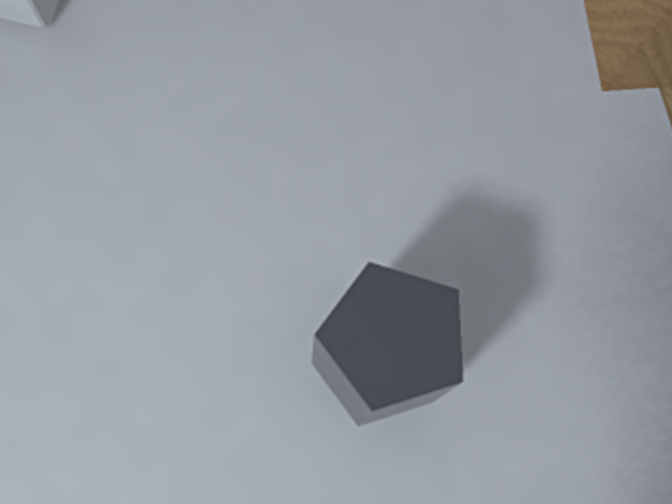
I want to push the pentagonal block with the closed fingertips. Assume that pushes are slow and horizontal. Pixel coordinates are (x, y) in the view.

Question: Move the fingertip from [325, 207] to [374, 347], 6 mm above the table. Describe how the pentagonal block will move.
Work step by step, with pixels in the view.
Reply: In the view, it goes mostly down.
The center of mass is at [385, 350]. Projected to the push's height, it's at [379, 360].
The push's line passes through the center of mass.
Pushing down, through the center of mass, slides it with almost no turn.
Answer: It slides along with almost no turn.
